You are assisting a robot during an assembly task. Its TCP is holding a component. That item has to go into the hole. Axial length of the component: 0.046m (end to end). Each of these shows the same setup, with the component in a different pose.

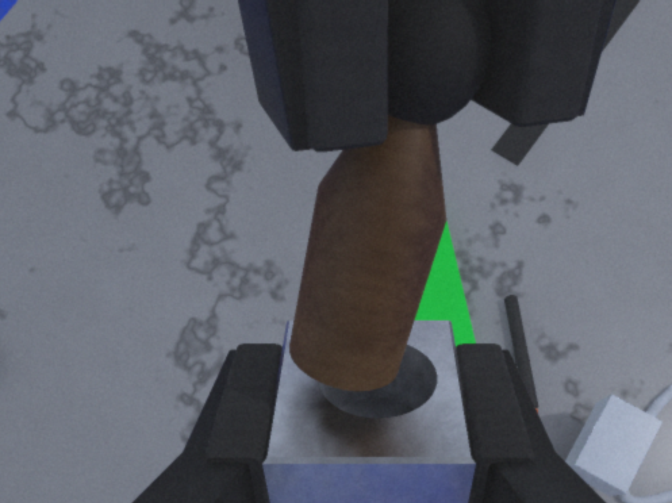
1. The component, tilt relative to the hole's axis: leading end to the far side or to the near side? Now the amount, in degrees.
Near side, 7 degrees

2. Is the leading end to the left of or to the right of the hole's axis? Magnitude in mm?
Left, 5.0 mm

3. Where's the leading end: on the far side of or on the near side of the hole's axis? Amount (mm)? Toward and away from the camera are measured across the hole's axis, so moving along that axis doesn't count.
Near side, 1.5 mm

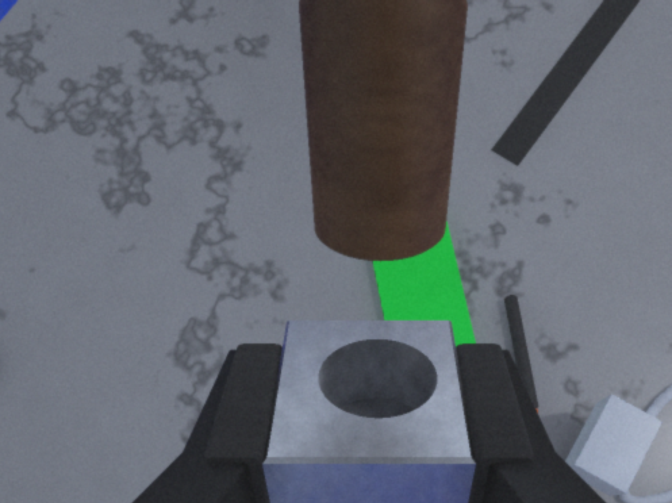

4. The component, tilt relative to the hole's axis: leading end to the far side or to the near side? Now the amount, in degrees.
0 degrees

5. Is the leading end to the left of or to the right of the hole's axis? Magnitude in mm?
0.0 mm

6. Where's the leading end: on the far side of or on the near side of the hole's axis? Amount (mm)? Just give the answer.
0.0 mm

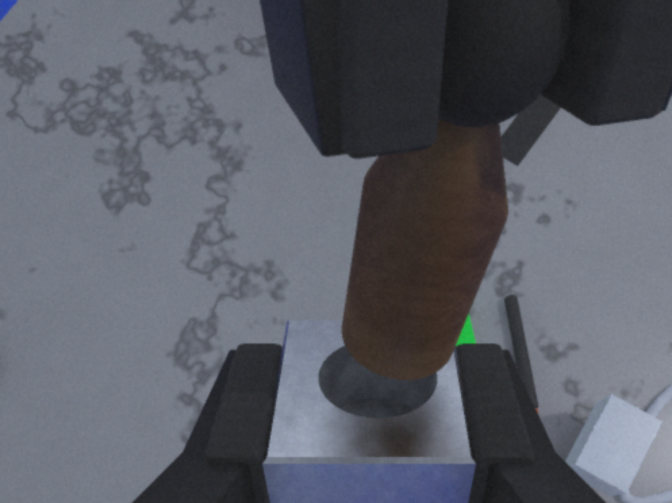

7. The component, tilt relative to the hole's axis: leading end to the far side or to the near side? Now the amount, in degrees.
Far side, 11 degrees

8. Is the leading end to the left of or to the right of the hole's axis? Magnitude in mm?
Right, 2.7 mm

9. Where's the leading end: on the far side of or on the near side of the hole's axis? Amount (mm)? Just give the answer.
Near side, 0.9 mm

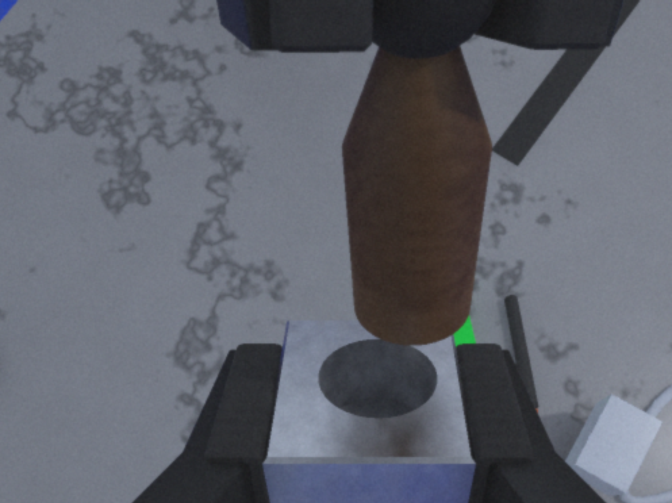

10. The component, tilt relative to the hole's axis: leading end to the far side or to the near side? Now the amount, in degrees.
Far side, 8 degrees

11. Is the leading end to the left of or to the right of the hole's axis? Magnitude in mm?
Right, 4.5 mm

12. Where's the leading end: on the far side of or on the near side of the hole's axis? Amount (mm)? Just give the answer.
Far side, 1.2 mm
